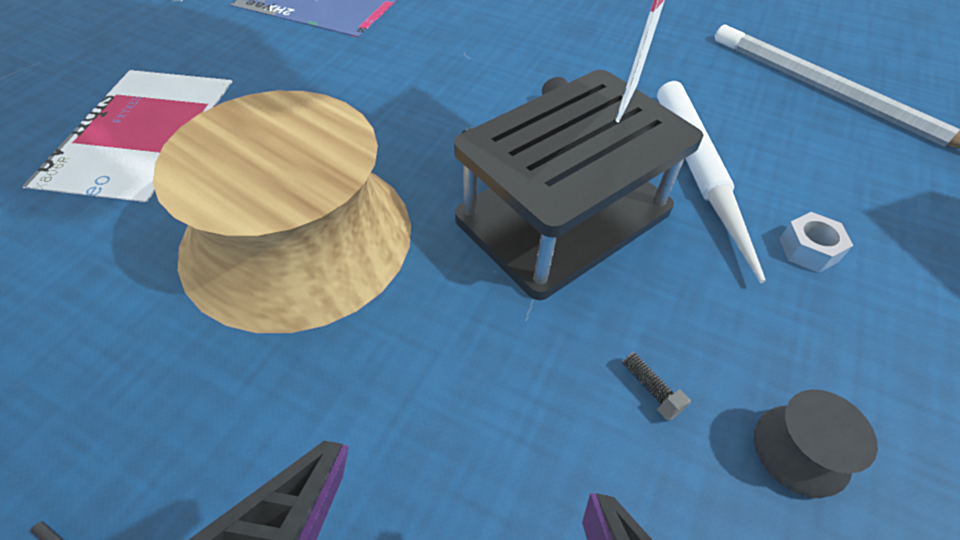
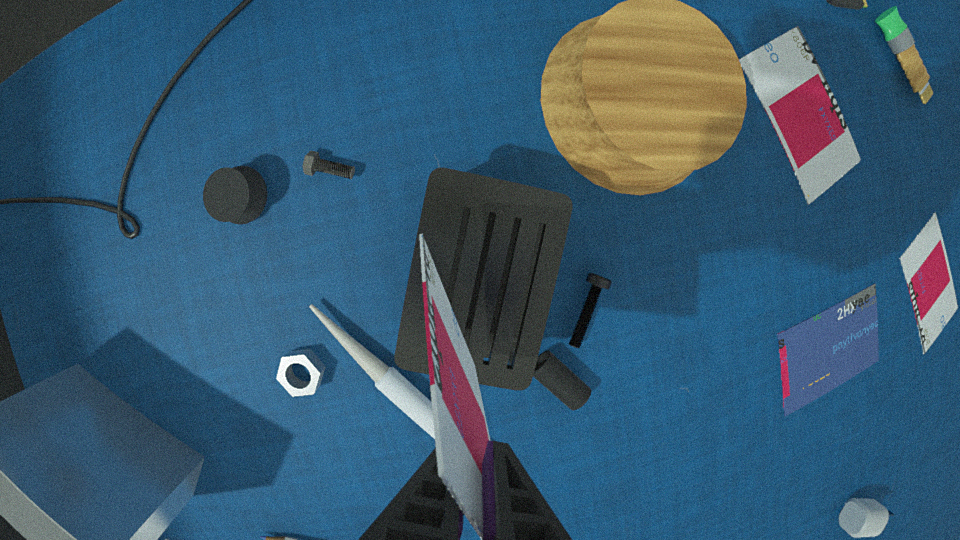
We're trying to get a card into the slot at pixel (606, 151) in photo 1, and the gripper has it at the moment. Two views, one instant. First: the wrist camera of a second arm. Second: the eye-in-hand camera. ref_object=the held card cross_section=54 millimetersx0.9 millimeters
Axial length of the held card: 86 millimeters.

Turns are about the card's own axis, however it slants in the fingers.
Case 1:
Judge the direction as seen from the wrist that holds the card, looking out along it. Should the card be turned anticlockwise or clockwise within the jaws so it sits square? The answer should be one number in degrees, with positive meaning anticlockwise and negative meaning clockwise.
-28
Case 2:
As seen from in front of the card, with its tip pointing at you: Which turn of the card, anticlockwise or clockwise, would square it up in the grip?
anticlockwise
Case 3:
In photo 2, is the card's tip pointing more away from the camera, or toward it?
away
